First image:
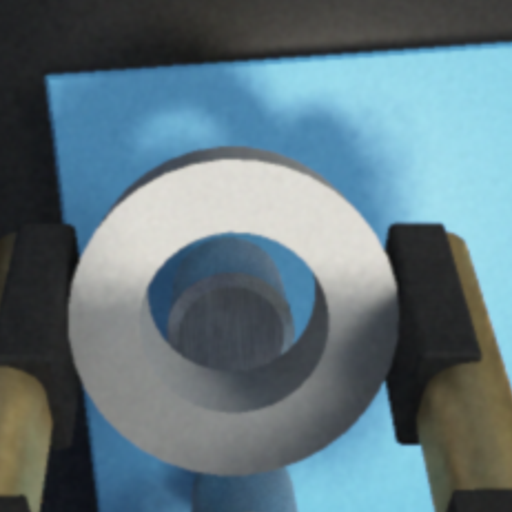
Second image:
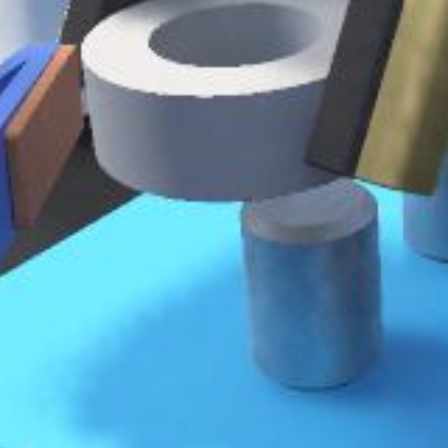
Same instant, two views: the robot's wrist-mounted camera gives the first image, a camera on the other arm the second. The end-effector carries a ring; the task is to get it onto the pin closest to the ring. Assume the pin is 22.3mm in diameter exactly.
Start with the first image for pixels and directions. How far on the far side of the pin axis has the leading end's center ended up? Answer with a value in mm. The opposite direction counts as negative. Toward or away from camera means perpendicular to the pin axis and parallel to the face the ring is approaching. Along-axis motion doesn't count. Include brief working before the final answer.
The first image: leading end at (231, 292), pin at (231, 337)
The second image: leading end at (245, 132), pin at (308, 197)
Let g be the gap along the axis, d the offset away from the first image's camera, and s the offset to the right in the first image
s ≈ 0.6 mm
In the first image it looks -6.7 mm out along the axis: 0.33 g + 0.94 d - 0.01 s = -6.7
In the second image it looks 10.3 mm out along the axis: 0.88 g + 0.37 d + 0.29 s = 10.3
Solving: g = 17.0 mm, d = -13.1 mm
=> -13.1
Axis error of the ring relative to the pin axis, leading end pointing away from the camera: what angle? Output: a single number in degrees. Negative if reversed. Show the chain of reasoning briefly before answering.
Leading end at (231, 292)
10 mm back along its center line: (233, 312)
If it were straight, that would be at (233, 313)
The difference has a component of 0.8 px towards the camera
At about 6.87 px/mm, that's 0.8 / 6.87 = 0.1 mm
Its back end leans asin(0.1 / 10) = 1° that way, so its leading end points away from the camera
=> 1
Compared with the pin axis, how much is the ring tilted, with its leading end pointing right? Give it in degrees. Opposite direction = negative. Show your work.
Leading end at (231, 292)
10 mm back along its center line: (233, 312)
If it were straight, that would be at (233, 313)
The difference has a component of 0.2 px right
At about 7.21 px/mm, that's 0.2 / 7.21 = 0.0 mm
Its back end leans asin(0.0 / 10) = 0° that way
=> 0
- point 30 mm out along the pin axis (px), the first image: (236, 409)
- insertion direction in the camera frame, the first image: [-0.03, -0.26, 0.97]
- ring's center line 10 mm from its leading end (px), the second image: (240, 70)
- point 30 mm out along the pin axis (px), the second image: (297, 21)
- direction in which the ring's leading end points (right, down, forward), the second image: [0.04, 0.92, 0.40]
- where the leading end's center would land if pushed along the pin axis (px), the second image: (254, 231)
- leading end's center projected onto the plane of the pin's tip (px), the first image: (228, 264)
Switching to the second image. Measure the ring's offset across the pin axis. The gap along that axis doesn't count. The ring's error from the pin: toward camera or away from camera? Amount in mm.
Toward camera, 9.6 mm.
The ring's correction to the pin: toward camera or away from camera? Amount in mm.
Away from camera, 9.6 mm.
